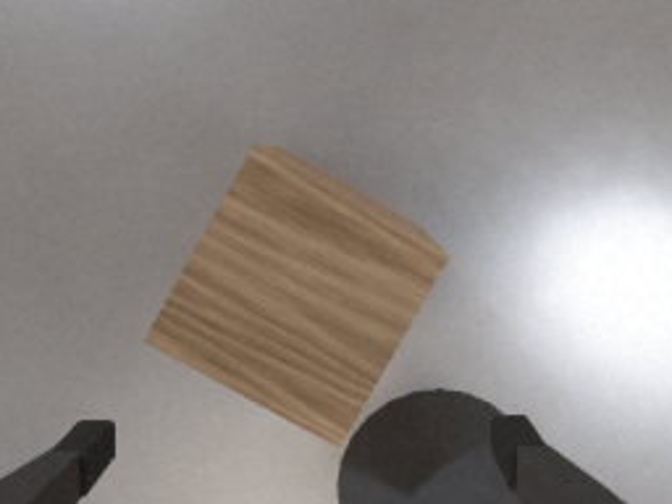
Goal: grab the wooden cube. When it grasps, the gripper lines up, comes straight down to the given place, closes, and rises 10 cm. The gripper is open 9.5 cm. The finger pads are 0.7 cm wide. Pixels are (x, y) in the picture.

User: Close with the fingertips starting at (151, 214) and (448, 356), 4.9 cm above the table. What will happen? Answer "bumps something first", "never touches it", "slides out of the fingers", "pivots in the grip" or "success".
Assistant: success
